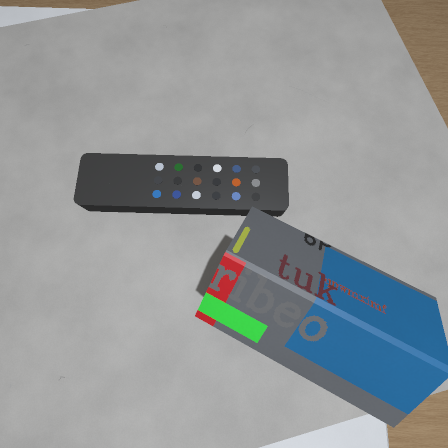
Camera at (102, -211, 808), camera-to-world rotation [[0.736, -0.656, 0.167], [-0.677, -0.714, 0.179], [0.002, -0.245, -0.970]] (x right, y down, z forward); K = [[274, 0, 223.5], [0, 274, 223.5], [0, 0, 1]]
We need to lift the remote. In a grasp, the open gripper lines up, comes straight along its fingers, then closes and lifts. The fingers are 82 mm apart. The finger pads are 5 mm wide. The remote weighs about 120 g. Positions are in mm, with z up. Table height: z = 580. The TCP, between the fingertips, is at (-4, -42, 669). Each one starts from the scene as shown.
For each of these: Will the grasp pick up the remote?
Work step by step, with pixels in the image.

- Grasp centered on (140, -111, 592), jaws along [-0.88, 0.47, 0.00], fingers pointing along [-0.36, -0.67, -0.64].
Open fingertips: (129, 184) and (223, 162)
Their height above the table: 12 mm
Way in: a finger hits the remote at (122, 170).
Answer: No

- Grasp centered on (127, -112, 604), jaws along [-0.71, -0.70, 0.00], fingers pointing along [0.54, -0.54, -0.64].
Open fingertips: (156, 227) and (167, 132)
Their height above the table: 24 mm
Way in: clear.
Between the pads: nothing. They close 5 mm to the side of it.
Answer: No

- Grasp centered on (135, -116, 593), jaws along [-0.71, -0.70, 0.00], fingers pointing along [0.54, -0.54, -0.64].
Open fingertips: (171, 228) and (179, 137)
Their height above the table: 13 mm
Way in: clear.
The fingers overlap it by 11 mm from their tips.
Width at the pads: 45 mm
Once gripped, the pads press on it head-on.
Weight: about 120 g
Center of mass: (184, 185)
The pads can hold that.
Answer: Yes

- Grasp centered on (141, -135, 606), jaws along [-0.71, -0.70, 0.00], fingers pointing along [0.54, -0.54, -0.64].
Open fingertips: (189, 236) and (197, 138)
Their height above the table: 26 mm
Way in: clear.
Between the pads: nothing. They close 8 mm to the side of it.
Answer: No

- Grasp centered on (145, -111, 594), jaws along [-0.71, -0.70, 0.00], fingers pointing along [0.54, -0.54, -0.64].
Open fingertips: (176, 214) and (184, 125)
Their height above the table: 14 mm
Way in: clear.
The fingers overlap it by 10 mm from their tips.
Width at the pads: 46 mm
Once gripped, the pads press on it head-on.
Weight: about 120 g
Center of mass: (184, 185)
The pads can hold that.
Answer: Yes
